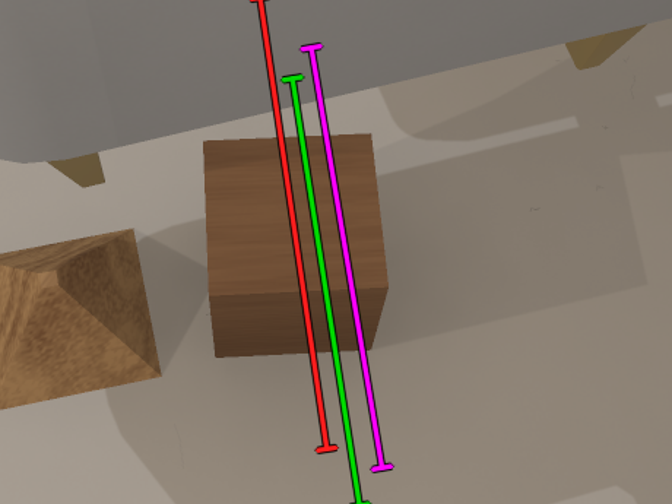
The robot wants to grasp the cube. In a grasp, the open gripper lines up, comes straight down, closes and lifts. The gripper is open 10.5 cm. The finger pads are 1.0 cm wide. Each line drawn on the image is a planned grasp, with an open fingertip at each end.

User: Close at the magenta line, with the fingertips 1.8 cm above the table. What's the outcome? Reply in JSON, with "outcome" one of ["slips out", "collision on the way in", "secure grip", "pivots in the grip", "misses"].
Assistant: {"outcome": "secure grip"}
